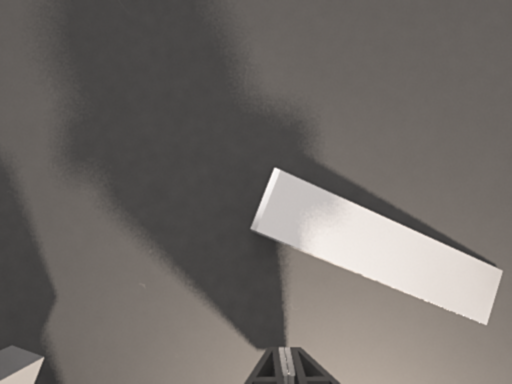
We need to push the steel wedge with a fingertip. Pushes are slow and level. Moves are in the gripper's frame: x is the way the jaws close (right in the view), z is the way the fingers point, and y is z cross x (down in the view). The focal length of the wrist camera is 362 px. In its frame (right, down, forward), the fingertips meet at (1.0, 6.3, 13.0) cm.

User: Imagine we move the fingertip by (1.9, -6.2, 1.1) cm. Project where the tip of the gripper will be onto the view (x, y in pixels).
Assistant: (331, 193)

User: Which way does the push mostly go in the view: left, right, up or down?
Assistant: up

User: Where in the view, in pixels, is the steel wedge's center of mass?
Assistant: (349, 238)

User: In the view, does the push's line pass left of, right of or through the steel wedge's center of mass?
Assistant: Left of it

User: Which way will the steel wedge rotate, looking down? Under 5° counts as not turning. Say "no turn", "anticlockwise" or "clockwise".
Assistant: clockwise

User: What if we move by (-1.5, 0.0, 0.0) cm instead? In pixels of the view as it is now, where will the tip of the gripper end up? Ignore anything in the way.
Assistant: (241, 369)

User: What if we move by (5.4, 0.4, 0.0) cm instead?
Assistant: (434, 378)
